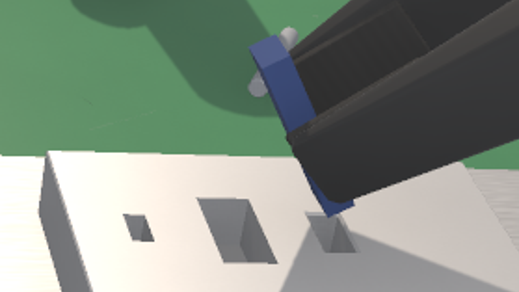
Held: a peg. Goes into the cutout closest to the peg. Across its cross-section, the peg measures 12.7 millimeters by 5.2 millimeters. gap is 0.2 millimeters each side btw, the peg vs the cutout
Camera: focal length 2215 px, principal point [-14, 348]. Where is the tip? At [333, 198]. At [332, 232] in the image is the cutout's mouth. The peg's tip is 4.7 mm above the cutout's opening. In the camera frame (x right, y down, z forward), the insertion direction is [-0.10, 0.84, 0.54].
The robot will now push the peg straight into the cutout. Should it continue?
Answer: No. Tilt the peg's top 32° right, pivoting on its tip. Move the peg 1.0 mm right and 3.3 mm to the near side. Then push it straight in.
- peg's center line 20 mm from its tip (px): [290, 101]
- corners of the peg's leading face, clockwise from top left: [312, 192], [339, 180], [355, 205], [327, 218]
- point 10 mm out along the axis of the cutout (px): [343, 182]
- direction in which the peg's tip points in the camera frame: [0.43, 0.81, 0.40]
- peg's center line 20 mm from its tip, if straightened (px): [355, 96]
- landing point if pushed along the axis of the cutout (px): [328, 222]
